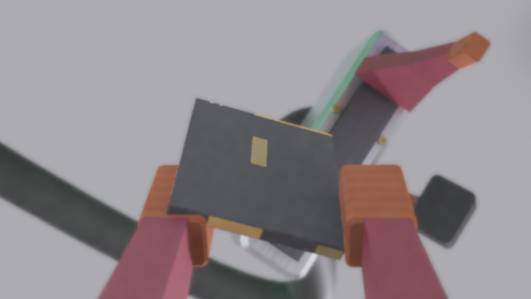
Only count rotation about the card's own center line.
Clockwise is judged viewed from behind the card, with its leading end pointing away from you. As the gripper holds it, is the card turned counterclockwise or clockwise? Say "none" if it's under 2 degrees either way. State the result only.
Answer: Clockwise
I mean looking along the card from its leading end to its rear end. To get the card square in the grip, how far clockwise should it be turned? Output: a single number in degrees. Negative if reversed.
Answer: 18
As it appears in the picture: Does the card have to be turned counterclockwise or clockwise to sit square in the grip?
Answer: Counterclockwise
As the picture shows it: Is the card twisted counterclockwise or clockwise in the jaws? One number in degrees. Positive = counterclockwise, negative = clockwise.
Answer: -18
